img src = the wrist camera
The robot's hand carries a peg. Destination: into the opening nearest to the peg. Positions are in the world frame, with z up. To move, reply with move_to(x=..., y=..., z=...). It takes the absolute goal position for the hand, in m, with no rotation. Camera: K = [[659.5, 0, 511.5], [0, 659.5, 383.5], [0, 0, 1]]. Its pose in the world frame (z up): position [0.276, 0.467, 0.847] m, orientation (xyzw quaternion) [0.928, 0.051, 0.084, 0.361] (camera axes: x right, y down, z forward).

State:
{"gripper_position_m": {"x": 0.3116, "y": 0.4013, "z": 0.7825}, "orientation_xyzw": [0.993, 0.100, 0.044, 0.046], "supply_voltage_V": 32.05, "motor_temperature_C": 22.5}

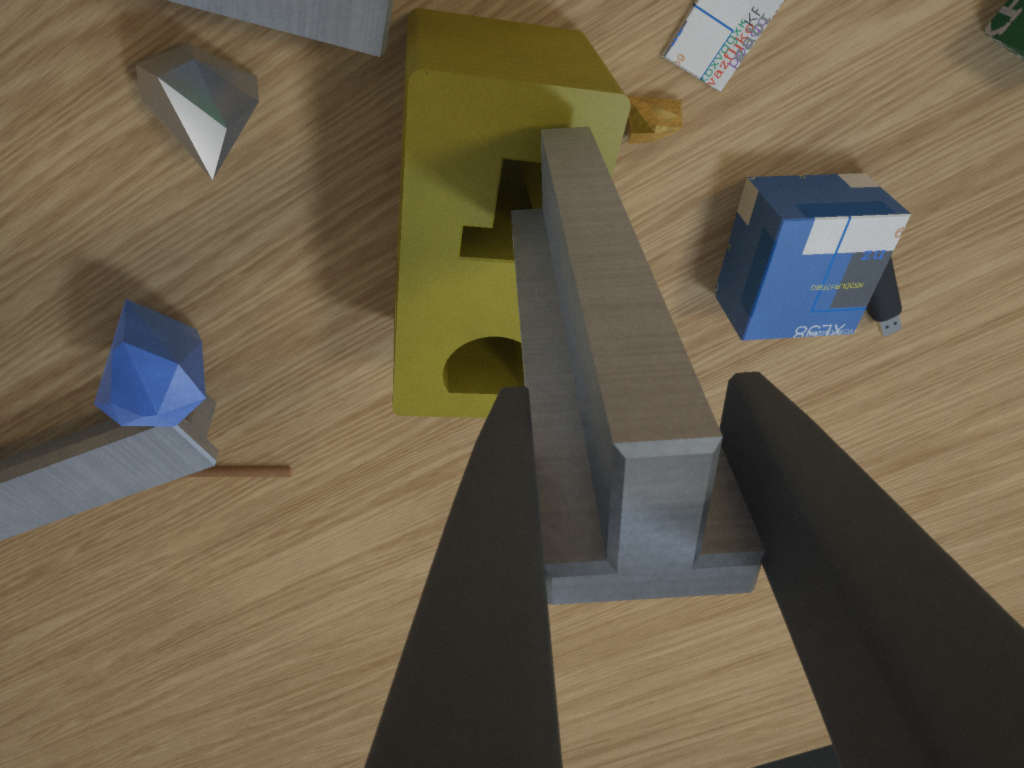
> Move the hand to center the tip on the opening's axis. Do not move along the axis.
move_to(x=0.3027, y=0.3883, z=0.7825)
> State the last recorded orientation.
[0.993, 0.100, 0.044, 0.046]
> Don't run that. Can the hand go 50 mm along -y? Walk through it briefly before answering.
Now at {"x": 0.3116, "y": 0.4013, "z": 0.7825}
Move by {"x": 0.0000, "y": -0.0500, "z": 0.0000}
x: 0.3116 + 0.0000 = 0.3116
y: 0.4013 - 0.0500 = 0.3513
z: 0.7825 + 0.0000 = 0.7825
So: move_to(x=0.3116, y=0.3513, z=0.7825)
